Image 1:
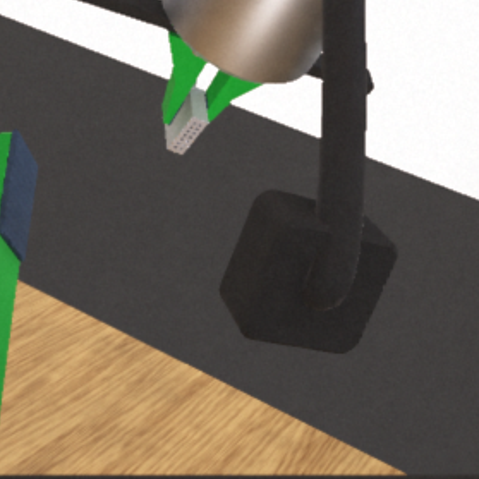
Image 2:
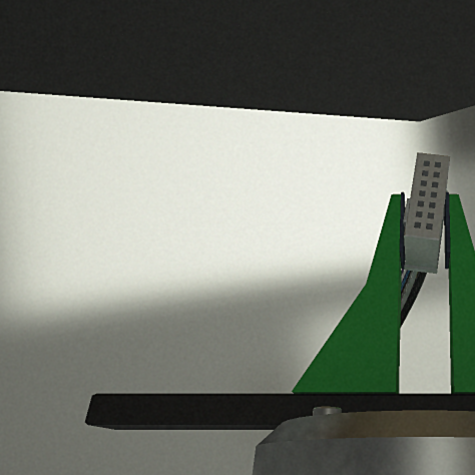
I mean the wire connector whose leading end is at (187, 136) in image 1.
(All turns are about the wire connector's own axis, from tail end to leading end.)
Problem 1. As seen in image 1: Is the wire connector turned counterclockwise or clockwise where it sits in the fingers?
Clockwise
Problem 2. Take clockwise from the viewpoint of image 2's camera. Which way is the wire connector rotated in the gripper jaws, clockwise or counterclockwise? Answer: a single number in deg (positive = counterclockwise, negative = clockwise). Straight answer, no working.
-7.4
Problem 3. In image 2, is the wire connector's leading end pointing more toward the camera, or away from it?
Toward
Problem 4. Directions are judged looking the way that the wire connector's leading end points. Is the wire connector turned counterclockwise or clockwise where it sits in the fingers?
Counterclockwise
